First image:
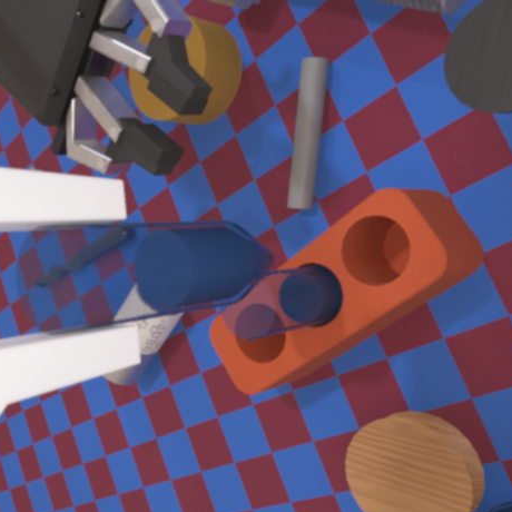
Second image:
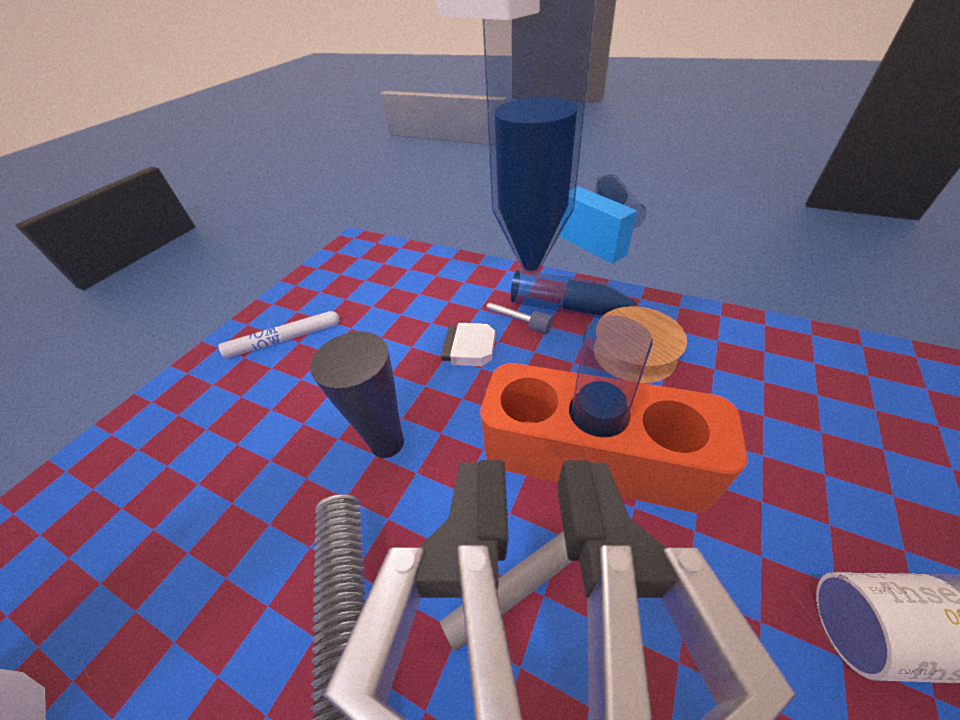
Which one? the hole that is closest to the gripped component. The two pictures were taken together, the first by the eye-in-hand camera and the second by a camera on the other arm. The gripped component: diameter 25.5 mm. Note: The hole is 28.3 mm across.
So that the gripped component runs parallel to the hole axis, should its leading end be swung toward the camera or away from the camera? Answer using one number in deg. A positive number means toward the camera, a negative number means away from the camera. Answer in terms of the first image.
-0.1
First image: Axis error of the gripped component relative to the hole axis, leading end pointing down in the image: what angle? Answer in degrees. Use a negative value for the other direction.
0.0
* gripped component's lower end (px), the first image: [265, 259]
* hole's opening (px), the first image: [374, 250]
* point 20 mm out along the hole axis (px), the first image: [350, 253]
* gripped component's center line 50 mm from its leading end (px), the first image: [160, 269]
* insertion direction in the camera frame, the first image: [0.73, -0.10, 0.67]
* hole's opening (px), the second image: [529, 399]
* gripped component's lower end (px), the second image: [531, 268]
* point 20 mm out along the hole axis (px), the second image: [529, 372]
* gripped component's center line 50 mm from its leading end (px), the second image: [535, 106]
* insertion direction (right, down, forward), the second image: [0.07, 0.68, 0.73]
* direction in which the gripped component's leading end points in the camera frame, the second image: [0.07, 0.68, 0.73]
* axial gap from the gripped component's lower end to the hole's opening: 76.5 mm
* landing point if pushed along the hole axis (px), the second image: [527, 400]
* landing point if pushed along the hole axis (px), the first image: [374, 248]
